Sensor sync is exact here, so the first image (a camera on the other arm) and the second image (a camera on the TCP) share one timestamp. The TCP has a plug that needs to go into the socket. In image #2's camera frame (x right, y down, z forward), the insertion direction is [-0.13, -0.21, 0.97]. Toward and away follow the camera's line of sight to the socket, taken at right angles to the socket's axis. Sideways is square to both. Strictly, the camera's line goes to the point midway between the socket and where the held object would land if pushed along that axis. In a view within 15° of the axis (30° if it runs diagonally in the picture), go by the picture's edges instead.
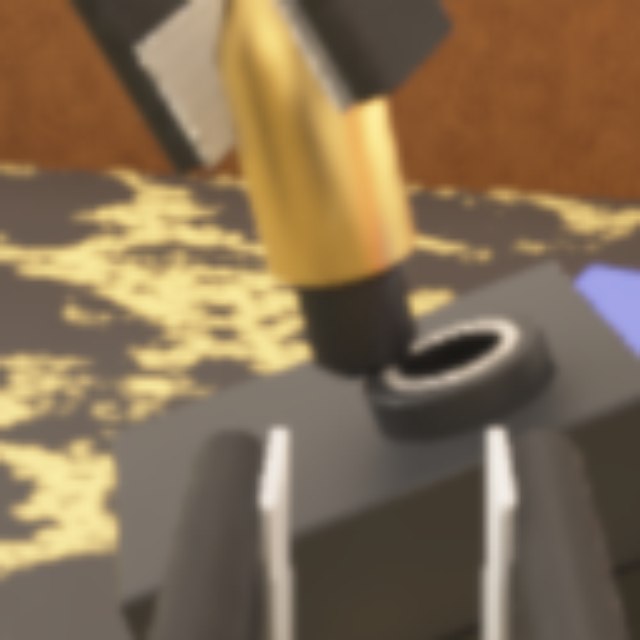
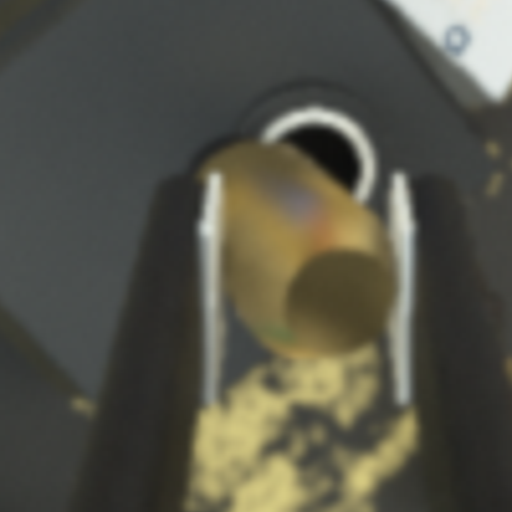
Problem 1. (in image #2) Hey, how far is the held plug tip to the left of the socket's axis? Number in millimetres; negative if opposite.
10
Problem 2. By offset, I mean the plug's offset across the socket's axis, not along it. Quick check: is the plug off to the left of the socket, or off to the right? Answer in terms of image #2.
It's off to the left.
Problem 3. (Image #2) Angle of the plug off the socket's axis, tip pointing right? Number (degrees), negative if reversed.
-8.2
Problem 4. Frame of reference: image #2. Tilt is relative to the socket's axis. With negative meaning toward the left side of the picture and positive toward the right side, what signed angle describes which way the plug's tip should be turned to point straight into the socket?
+8.2°
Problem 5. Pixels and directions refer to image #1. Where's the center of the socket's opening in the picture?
[450, 354]
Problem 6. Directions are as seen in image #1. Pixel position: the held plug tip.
[368, 360]
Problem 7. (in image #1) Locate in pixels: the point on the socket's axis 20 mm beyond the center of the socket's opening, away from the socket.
[391, 197]
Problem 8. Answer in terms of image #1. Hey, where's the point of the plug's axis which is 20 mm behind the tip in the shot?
[330, 204]
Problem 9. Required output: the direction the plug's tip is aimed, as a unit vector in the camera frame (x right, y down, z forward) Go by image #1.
[0.21, 0.89, 0.40]
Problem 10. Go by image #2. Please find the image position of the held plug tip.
[230, 181]
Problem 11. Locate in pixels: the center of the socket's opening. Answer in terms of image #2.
[312, 170]
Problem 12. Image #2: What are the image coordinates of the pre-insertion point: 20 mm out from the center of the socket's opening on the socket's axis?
[335, 215]
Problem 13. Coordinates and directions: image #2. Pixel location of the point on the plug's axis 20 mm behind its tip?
[269, 224]
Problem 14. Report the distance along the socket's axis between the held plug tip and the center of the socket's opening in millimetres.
1 mm
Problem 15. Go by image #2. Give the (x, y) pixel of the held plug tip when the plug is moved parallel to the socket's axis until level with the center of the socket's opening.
[229, 179]
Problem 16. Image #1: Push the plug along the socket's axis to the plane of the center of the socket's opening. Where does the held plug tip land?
[370, 367]
